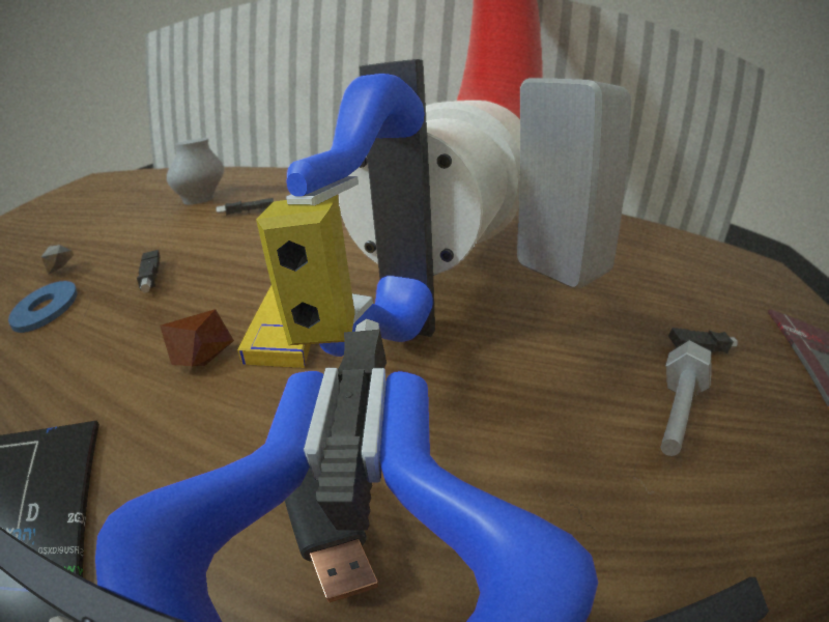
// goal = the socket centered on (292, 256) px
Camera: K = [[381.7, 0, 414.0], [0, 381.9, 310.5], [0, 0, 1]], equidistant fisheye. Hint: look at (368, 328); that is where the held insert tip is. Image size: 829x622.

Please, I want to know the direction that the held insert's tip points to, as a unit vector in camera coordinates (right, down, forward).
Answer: [0.00, -0.56, 0.83]

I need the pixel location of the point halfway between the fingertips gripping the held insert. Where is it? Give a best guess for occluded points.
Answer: (357, 382)

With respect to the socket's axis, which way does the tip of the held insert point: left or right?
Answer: right

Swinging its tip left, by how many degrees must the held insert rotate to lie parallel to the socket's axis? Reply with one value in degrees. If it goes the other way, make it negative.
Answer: 2

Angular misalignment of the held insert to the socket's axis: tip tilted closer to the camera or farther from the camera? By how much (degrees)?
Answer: 3° closer

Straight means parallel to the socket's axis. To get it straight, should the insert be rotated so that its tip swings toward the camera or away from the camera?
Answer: Away from the camera

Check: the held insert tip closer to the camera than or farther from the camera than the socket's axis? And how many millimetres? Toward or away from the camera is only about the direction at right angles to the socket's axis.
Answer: 12 mm farther

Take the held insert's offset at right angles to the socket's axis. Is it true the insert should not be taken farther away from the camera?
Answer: Yes

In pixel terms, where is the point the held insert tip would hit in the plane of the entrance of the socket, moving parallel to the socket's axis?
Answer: (369, 325)

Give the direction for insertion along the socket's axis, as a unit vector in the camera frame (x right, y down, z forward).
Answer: [-0.05, -0.53, 0.85]

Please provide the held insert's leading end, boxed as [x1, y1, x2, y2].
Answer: [357, 318, 380, 338]

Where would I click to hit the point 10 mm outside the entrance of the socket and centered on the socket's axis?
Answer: (280, 276)
